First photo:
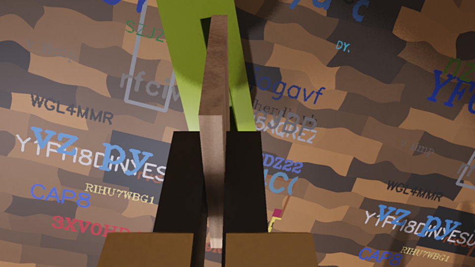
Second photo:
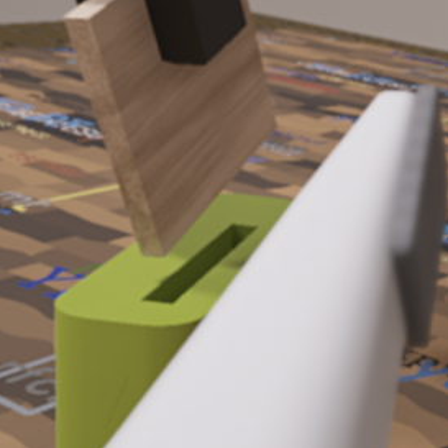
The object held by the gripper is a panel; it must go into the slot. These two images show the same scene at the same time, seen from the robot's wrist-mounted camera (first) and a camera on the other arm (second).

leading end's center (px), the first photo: (222, 83)
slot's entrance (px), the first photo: (221, 84)
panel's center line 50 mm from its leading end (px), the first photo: (217, 162)
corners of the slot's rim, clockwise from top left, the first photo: (200, 19), (215, 16), (240, 140), (226, 143)
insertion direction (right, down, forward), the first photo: [-0.10, -0.37, 0.92]
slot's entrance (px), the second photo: (205, 259)
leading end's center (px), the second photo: (215, 186)
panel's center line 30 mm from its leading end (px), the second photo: (188, 87)
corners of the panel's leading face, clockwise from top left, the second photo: (257, 125), (277, 127), (164, 258), (141, 256)
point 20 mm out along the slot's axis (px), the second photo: (208, 187)
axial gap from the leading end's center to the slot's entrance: 19.1 mm
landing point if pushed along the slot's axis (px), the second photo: (213, 253)
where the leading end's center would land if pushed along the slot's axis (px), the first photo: (219, 74)

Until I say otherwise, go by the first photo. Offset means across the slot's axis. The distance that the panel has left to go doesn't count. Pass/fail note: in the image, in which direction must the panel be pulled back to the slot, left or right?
Right

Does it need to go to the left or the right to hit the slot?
right

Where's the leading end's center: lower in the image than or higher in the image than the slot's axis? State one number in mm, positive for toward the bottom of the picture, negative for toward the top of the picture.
-5.0

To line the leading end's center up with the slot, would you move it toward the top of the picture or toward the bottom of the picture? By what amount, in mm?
down, 5.0 mm

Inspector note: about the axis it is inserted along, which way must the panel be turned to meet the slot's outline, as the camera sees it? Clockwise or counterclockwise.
counterclockwise

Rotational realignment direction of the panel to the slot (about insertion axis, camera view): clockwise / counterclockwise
counterclockwise

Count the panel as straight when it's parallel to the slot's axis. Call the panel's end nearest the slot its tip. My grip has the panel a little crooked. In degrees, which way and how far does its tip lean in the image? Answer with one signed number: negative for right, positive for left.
-5°

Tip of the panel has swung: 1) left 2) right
2

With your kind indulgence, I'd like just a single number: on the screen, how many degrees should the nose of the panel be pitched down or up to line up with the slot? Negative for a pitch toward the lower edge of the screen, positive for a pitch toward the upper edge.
-20°

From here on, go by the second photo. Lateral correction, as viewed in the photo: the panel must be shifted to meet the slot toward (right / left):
Left

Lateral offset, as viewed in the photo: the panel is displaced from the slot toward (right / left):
Right
